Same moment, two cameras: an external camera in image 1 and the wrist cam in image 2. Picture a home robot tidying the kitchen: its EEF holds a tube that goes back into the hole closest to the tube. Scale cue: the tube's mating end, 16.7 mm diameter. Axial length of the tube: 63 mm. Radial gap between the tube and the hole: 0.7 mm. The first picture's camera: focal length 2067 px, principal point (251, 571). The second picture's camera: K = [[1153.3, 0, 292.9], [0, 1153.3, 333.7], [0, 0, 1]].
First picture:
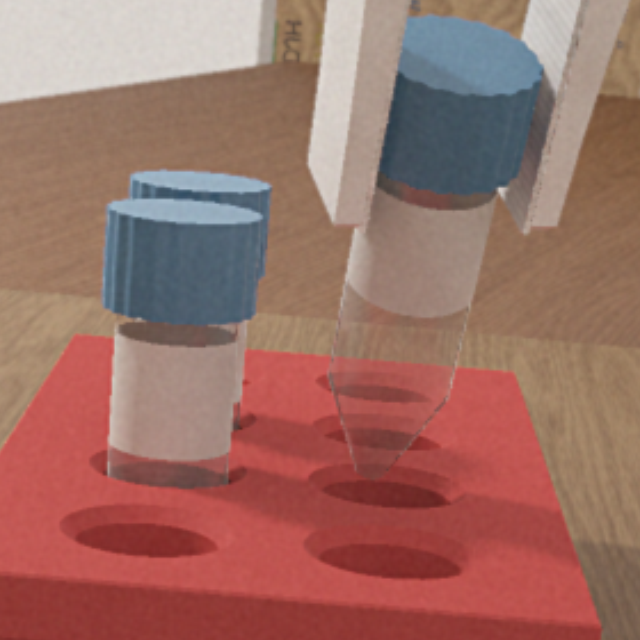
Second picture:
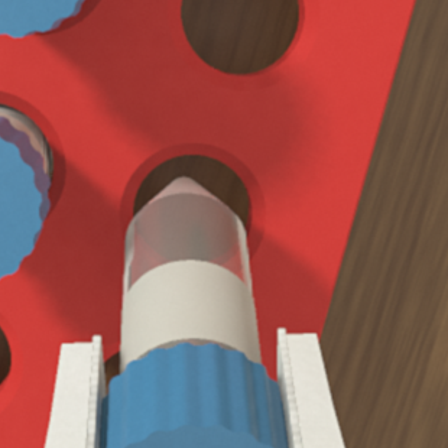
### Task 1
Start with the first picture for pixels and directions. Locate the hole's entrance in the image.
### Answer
(387, 485)

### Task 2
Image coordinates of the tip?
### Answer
(370, 470)

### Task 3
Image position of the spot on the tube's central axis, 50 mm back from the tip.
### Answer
(437, 152)

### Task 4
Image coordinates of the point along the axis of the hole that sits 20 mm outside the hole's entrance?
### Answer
(401, 343)

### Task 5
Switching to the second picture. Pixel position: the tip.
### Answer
(183, 189)

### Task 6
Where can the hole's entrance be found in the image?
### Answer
(193, 216)

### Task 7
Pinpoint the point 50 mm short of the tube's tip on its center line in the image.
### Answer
(193, 414)

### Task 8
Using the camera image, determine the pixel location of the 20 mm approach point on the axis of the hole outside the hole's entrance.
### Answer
(199, 242)

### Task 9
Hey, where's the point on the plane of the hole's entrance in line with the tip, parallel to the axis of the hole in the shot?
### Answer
(183, 188)

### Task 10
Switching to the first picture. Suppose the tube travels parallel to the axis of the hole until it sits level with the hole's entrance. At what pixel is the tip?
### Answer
(369, 476)

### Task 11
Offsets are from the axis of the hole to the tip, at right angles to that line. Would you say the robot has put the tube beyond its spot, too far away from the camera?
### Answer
Yes

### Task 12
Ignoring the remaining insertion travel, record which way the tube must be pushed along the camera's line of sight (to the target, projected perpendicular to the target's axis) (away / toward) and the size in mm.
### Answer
Toward, 3.6 mm

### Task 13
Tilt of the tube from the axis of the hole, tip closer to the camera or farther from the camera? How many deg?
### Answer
farther, 21 deg

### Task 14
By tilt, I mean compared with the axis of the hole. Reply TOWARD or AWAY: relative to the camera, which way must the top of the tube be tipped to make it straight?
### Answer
AWAY

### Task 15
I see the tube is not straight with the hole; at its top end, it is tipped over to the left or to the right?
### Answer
It is tipped to the right.

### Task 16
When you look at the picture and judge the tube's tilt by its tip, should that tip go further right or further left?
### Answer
The tip should go further right.

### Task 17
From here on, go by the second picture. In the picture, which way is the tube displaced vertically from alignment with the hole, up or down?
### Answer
Up

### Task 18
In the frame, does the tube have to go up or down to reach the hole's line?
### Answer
It has to go down in the frame.
